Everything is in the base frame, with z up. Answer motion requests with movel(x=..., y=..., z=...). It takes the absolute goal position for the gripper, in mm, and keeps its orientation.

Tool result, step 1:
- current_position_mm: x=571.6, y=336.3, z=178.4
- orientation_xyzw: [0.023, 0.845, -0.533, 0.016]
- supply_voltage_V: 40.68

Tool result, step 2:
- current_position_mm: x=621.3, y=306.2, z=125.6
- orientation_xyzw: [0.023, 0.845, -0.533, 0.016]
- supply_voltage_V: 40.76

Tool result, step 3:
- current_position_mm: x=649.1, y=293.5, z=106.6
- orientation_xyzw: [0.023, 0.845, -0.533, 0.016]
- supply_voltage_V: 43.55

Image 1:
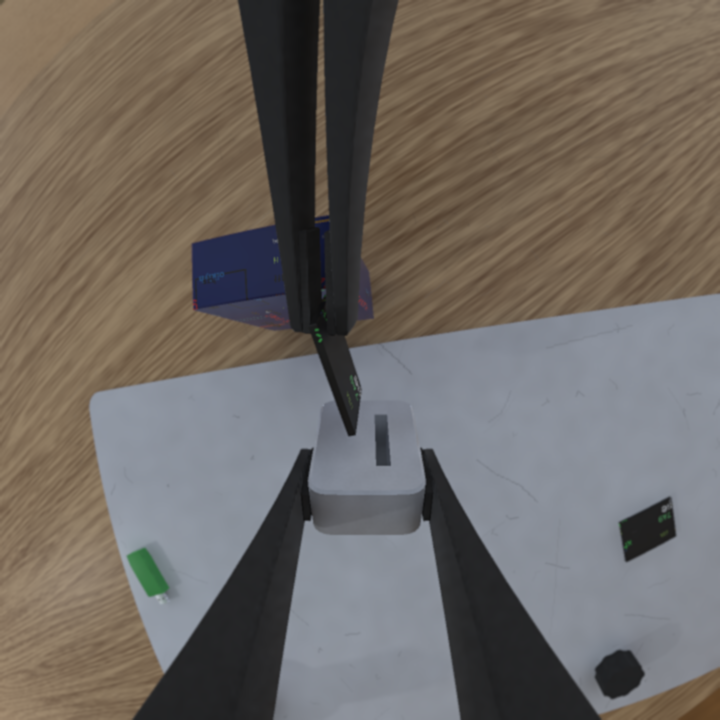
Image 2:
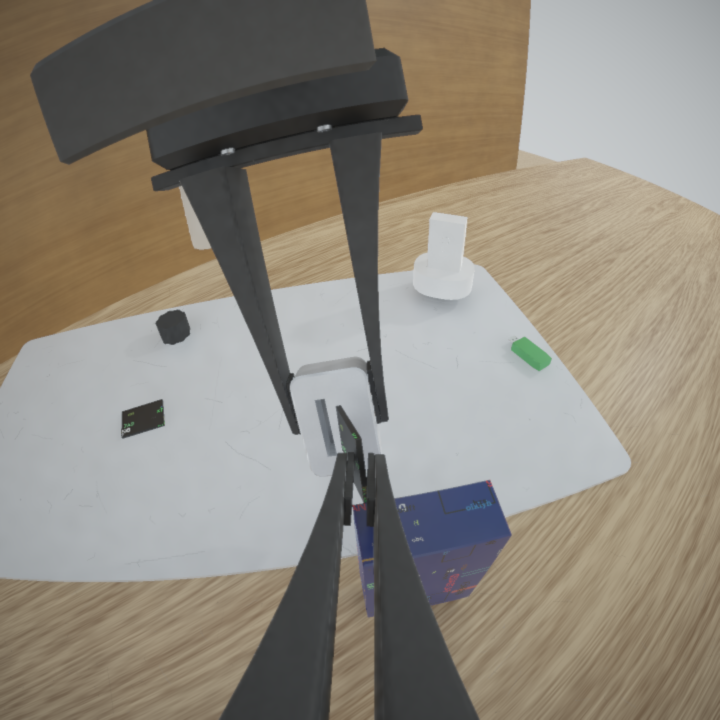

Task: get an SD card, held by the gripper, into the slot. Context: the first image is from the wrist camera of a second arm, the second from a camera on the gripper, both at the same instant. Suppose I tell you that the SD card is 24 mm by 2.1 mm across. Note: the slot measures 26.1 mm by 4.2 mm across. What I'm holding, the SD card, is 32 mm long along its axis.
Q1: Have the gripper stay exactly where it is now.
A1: movel(x=649.1, y=293.5, z=106.6)
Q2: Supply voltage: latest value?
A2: 43.55 V
